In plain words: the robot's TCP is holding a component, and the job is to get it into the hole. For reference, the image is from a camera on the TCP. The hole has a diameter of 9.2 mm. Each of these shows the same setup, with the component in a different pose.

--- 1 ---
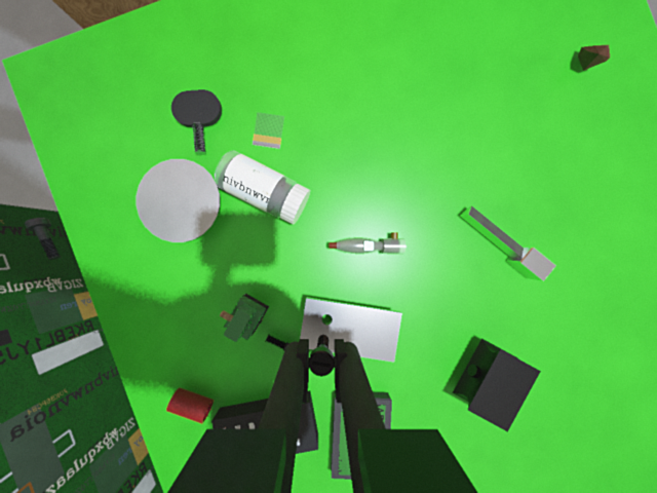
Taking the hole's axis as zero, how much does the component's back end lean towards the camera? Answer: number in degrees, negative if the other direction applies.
0
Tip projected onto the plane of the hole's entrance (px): (323,326)

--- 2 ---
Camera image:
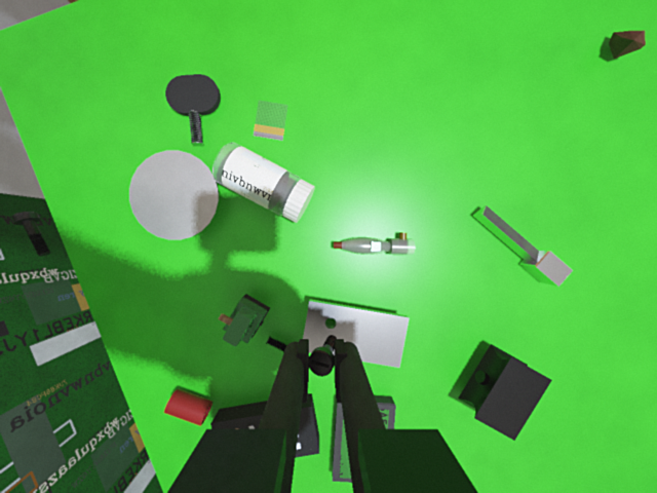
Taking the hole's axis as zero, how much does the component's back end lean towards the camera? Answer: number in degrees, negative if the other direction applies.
4
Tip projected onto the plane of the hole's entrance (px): (330,328)
